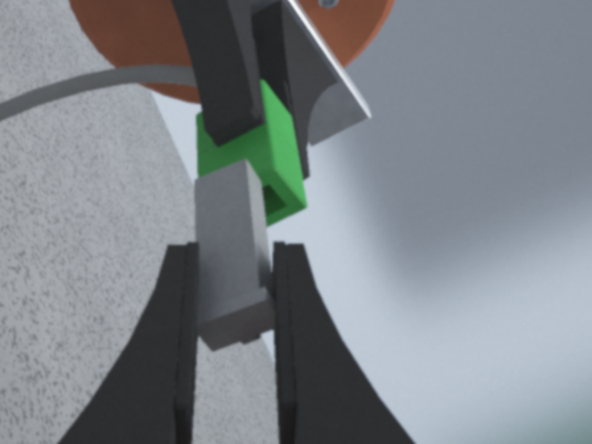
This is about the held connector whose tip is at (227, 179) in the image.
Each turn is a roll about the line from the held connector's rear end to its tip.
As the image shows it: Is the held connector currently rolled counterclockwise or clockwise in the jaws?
Counterclockwise

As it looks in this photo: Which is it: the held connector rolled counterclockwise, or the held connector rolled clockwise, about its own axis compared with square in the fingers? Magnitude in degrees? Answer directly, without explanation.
Counterclockwise, 26°

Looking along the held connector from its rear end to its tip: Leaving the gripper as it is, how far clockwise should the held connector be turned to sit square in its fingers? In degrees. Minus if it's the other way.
+26

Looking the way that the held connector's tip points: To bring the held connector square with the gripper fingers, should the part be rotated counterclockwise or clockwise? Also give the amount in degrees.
Clockwise, 26°
